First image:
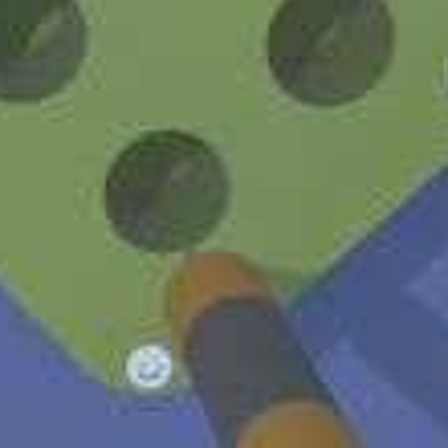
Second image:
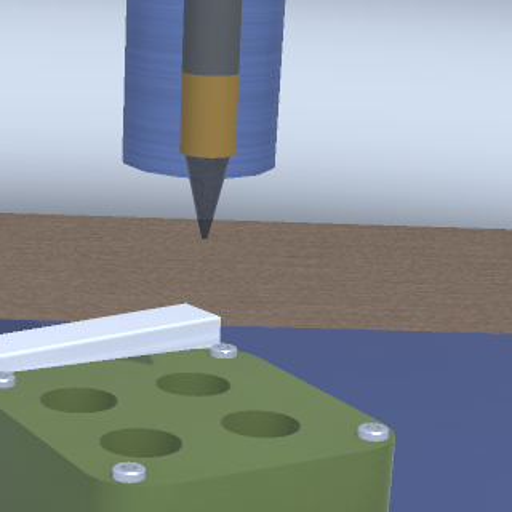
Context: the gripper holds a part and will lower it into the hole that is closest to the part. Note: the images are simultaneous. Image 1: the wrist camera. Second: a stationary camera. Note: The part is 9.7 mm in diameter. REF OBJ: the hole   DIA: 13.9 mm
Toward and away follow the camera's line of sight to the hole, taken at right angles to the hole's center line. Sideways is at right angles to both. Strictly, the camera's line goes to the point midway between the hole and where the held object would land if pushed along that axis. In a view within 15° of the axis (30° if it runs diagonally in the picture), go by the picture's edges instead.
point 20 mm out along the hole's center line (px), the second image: (198, 277)
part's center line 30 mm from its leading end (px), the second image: (210, 64)
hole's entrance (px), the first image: (166, 192)
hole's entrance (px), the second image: (193, 384)
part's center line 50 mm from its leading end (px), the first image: (282, 434)
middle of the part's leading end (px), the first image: (190, 254)
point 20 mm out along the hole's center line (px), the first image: (191, 245)
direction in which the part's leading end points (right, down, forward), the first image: [-0.02, -0.42, 0.91]
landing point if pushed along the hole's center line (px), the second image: (197, 386)
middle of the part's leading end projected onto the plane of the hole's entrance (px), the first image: (156, 181)
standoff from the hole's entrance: 27.5 mm
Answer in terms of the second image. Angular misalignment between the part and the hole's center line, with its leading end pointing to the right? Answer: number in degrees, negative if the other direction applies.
1
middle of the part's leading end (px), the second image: (204, 238)
